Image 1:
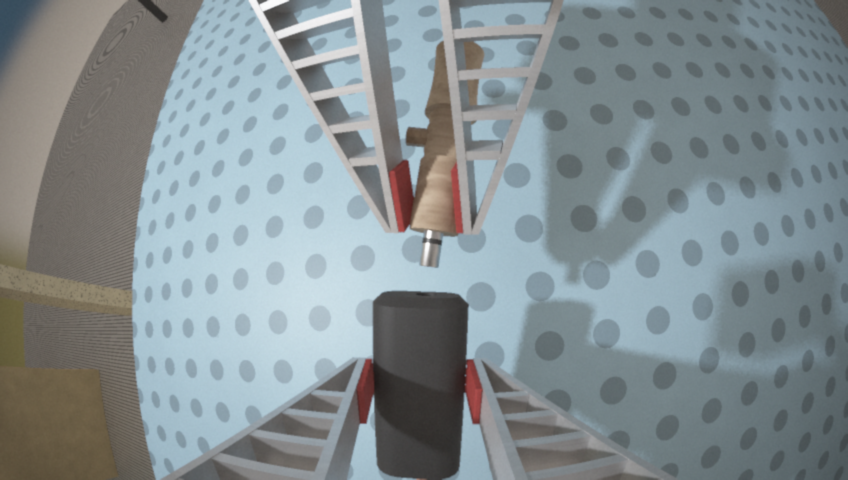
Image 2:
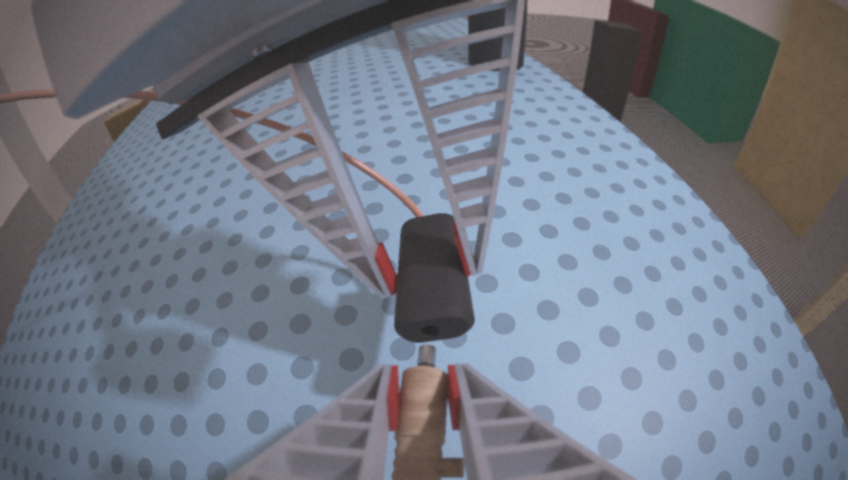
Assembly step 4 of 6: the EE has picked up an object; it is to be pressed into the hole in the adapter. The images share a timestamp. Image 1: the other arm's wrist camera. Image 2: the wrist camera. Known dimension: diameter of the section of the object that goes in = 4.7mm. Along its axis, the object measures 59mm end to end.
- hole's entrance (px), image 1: [426, 294]
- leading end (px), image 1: [428, 266]
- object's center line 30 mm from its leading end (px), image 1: [446, 145]
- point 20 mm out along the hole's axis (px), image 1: [428, 210]
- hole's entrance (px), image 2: [429, 331]
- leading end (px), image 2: [427, 348]
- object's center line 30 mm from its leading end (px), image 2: [417, 460]
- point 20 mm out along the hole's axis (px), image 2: [431, 394]
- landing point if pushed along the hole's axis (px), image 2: [427, 328]
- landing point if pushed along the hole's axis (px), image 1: [427, 295]
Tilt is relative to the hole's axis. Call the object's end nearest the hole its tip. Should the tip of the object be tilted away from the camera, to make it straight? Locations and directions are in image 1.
Yes
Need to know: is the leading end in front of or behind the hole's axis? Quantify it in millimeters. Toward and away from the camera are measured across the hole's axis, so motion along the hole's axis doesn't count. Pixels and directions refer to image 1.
in front, 1.4 mm
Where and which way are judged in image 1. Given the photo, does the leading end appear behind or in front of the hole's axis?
in front
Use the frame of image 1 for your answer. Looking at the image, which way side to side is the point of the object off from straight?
Left
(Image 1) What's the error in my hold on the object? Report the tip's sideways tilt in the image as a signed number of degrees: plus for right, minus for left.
-7.1°
